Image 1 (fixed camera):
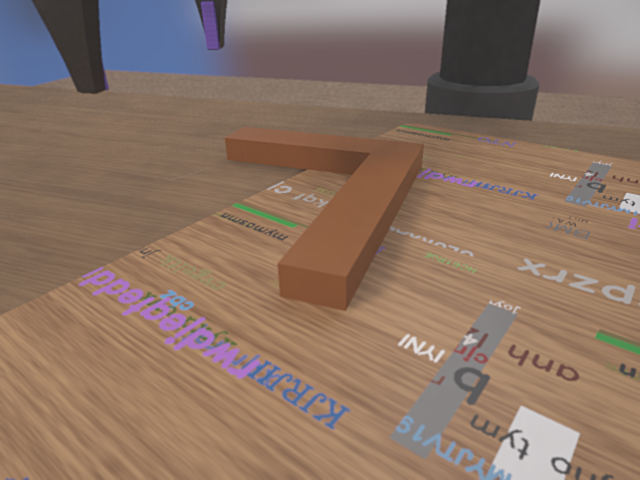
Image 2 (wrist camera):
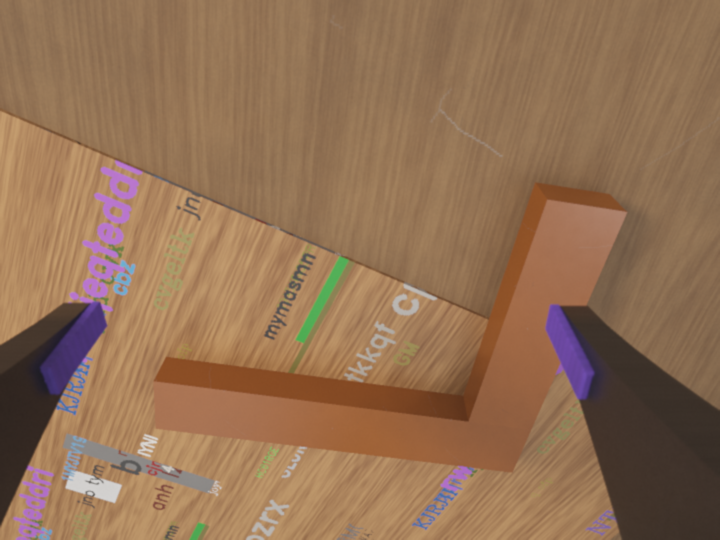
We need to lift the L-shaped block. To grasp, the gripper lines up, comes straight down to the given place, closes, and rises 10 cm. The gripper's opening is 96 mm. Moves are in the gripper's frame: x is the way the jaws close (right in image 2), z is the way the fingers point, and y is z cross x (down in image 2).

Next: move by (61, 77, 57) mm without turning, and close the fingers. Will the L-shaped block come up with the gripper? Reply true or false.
false
